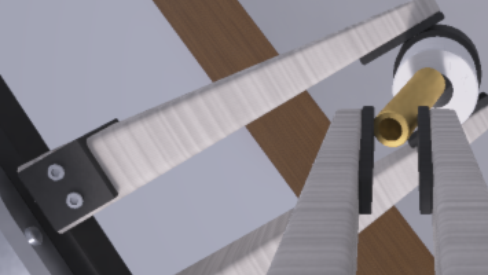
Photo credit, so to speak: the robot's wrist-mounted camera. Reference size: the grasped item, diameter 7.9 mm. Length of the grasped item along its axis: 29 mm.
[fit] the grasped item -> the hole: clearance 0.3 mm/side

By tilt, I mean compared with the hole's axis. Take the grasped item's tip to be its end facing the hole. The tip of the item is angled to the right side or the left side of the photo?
It is angled to the right side.

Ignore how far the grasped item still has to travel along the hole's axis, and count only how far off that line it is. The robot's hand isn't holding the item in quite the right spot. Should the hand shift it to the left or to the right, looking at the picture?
It should shift it to the right.

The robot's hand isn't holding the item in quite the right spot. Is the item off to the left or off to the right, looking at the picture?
It's off to the left.

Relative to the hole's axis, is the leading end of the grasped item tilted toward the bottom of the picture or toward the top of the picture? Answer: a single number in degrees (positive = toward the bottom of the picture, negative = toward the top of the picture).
-9

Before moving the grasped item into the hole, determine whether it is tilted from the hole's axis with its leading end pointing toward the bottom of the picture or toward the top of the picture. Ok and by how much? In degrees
9° up

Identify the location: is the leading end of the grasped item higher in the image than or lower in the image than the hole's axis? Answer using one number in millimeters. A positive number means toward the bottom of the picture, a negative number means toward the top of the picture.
-2

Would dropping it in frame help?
Yes

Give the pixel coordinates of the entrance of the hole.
(435, 90)

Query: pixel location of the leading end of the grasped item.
(428, 83)

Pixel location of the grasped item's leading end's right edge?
(445, 84)

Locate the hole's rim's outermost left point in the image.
(417, 90)

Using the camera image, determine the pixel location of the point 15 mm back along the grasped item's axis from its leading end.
(410, 105)

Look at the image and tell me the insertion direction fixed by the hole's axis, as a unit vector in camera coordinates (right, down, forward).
[0.02, -0.18, 0.98]

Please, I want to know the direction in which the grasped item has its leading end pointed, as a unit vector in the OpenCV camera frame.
[0.26, -0.32, 0.91]

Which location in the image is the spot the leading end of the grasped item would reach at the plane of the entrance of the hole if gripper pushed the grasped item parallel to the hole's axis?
(428, 82)

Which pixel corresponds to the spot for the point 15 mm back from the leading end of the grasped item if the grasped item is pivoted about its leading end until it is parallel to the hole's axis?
(426, 95)

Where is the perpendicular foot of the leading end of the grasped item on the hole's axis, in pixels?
(435, 91)
